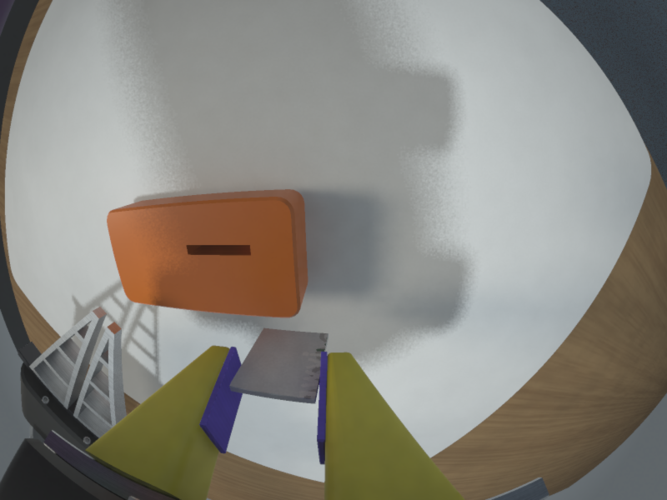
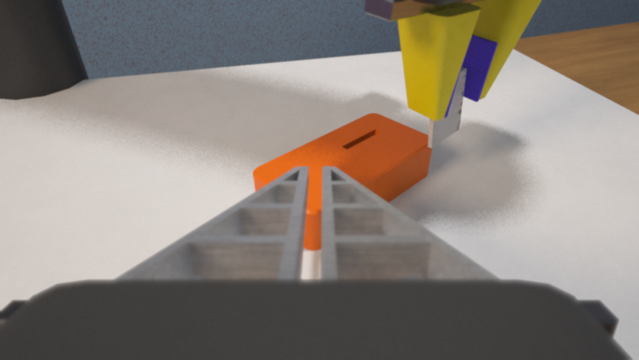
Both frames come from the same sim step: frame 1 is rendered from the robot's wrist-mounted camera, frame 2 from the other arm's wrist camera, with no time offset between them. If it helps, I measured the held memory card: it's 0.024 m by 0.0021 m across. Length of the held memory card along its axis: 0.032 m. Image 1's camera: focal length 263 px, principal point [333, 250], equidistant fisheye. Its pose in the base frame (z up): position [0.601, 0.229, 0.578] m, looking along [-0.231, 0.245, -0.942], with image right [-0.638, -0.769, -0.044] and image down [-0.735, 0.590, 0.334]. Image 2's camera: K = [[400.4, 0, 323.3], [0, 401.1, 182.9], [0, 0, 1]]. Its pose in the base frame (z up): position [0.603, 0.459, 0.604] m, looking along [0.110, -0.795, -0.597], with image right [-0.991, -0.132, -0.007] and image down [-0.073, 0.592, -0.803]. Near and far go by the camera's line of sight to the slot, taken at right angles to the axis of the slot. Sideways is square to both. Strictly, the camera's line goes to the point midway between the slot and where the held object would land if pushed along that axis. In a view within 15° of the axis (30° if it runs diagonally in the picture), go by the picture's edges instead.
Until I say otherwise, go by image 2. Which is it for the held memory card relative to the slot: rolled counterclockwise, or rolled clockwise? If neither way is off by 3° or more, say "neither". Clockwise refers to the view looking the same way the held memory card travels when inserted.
neither
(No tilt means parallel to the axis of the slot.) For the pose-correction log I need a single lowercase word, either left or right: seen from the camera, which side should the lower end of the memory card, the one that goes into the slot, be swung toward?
left
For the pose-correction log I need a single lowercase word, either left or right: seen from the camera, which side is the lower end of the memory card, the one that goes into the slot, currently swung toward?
right
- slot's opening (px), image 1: [216, 250]
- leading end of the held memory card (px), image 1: [295, 333]
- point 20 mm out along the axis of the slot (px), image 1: [187, 273]
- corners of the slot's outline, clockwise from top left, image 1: [186, 244], [249, 244], [251, 255], [187, 254]
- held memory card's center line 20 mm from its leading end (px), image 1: [281, 368]
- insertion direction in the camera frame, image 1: [0.04, -0.33, 0.94]
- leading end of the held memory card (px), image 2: [444, 138]
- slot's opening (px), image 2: [361, 138]
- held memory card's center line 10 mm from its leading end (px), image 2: [445, 119]
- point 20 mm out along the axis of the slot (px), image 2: [364, 102]
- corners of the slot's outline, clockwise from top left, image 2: [341, 146], [375, 129], [381, 131], [347, 149]
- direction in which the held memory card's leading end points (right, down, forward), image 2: [0.09, 0.81, 0.58]
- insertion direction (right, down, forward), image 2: [0.01, 0.80, 0.60]
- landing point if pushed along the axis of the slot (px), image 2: [443, 142]
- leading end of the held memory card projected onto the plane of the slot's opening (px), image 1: [296, 328]
